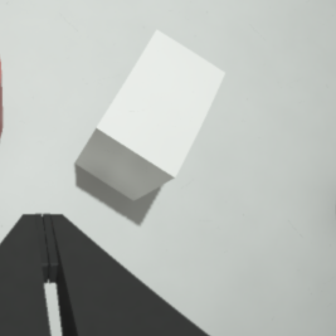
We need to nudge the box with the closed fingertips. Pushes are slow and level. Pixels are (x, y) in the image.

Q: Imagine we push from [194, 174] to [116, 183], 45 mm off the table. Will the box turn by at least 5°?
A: Yes
